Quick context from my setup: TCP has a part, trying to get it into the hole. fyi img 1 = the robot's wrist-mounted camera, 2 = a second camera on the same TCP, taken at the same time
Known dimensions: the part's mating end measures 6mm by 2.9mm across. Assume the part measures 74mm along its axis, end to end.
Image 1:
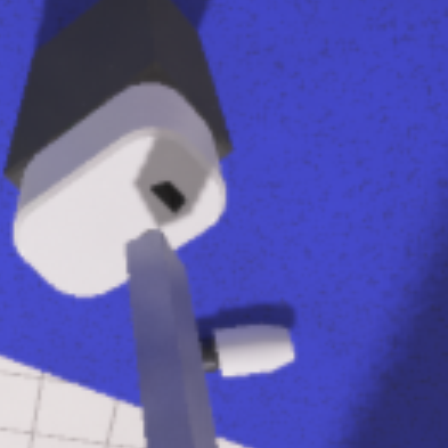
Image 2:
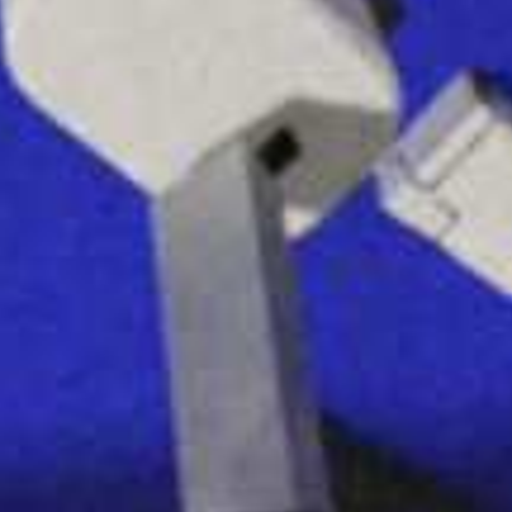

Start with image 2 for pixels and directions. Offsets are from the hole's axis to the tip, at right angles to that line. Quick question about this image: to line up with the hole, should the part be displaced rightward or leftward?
It should be displaced rightward.

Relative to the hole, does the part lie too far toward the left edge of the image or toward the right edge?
It lies too far toward the left edge.

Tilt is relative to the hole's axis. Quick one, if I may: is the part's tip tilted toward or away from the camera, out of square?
Toward

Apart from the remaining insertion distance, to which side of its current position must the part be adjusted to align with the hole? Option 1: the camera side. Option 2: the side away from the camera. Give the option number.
2

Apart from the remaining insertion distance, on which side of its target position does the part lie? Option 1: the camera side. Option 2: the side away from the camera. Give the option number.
1

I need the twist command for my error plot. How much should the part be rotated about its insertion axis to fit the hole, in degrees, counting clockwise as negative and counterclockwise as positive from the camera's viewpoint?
11°

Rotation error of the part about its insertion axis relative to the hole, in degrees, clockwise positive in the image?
+11

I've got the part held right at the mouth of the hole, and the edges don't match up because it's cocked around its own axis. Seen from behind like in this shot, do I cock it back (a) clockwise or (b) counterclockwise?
b

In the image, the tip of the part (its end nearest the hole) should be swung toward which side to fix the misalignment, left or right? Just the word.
left

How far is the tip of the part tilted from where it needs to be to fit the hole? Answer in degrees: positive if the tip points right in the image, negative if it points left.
+3°

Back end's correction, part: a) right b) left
a
